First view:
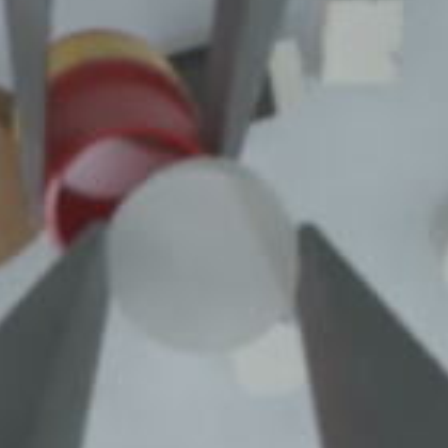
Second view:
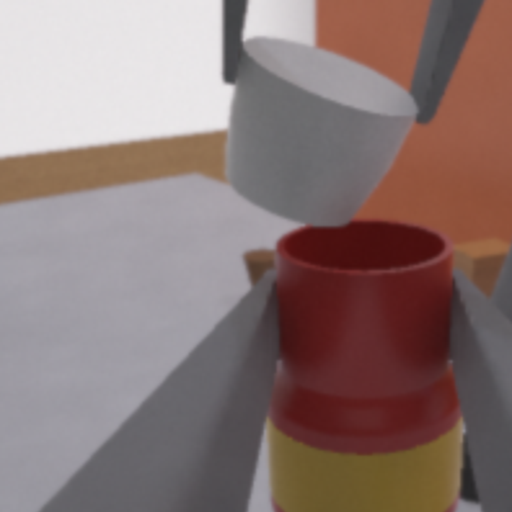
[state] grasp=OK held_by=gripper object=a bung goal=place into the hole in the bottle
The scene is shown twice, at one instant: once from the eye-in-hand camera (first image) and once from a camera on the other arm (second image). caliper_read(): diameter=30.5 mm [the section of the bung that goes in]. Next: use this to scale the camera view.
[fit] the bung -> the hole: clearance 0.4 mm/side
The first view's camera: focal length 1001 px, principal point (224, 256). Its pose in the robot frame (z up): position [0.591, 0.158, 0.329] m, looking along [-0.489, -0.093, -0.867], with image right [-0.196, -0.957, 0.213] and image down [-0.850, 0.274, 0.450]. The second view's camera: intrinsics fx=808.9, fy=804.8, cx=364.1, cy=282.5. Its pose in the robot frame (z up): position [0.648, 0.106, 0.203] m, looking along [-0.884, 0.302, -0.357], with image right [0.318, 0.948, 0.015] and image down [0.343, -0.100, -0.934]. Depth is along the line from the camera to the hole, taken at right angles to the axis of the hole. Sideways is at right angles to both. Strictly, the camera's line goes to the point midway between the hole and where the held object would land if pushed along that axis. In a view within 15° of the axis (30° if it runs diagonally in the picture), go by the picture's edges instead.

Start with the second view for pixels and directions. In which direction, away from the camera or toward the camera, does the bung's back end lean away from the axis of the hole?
toward
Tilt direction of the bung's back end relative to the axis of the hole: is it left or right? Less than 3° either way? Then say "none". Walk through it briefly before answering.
Leading end at (290, 192)
20 mm back along its center line: (326, 92)
If it were straight, that would be at (287, 82)
The difference has a component of 39.7 px right
At about 5.71 px/mm, that's 39.7 / 5.71 = 7.0 mm
Its back end leans asin(7.0 / 20) = 20° that way, so its leading end points left
=> right
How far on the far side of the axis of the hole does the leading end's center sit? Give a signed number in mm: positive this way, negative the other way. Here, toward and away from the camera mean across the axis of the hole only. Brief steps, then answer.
The second view: leading end at (290, 192), hole at (364, 243)
The first view: leading end at (217, 223), hole at (135, 209)
Let g be the gap along the axis, d the offset away from the second view's camera, and s the offset to the right in the second view
s ≈ -13.7 mm
In the second view it looks 9.5 mm out along the axis: 0.95 g + 0.31 d + 0.01 s = 9.5
In the first view it looks 7.7 mm out along the axis: 0.44 g + 0.84 d - 0.31 s = 7.7
Solving: g = 10.6 mm, d = -1.5 mm
=> -1.5
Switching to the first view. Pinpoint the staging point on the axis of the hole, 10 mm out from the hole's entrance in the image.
(143, 232)
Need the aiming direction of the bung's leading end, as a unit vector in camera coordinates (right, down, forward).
[0.12, -0.31, 0.94]
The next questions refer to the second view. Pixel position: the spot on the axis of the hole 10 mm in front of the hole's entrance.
(364, 193)
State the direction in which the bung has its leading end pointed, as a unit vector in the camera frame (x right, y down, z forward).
[-0.35, 0.83, 0.44]
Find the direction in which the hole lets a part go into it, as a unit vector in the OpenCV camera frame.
[0.00, 0.94, 0.35]
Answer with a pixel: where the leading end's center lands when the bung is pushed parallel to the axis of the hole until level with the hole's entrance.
(292, 246)
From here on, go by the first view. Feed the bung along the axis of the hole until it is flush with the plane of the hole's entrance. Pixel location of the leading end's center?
(205, 200)
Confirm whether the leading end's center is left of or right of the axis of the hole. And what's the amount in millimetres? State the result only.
13.1 mm right
